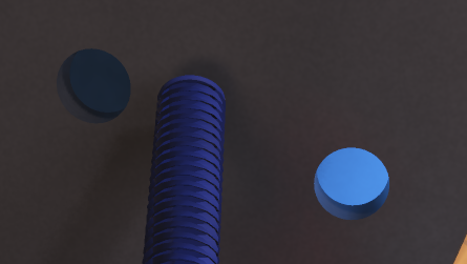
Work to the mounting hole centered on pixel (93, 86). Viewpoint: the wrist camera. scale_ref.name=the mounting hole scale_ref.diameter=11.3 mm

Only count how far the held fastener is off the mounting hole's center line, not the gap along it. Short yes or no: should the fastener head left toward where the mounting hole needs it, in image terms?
Yes
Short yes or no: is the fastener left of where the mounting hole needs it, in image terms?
No
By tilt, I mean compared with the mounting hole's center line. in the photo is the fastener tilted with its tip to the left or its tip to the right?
left
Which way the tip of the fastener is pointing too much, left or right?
It points too much to the left.
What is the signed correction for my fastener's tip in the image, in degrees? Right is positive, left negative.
4°
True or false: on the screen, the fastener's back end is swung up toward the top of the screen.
False
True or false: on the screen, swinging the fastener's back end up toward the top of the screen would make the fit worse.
False
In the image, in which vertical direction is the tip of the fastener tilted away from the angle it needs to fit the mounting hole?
Up
